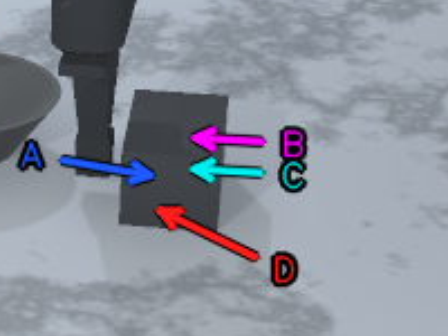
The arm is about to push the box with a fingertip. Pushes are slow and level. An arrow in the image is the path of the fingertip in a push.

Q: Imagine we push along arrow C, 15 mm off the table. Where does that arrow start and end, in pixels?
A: From (260, 172) to (193, 169)

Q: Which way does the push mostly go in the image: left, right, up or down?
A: left

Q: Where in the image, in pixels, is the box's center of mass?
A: (174, 158)

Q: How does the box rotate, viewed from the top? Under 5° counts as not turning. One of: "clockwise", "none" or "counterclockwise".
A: none
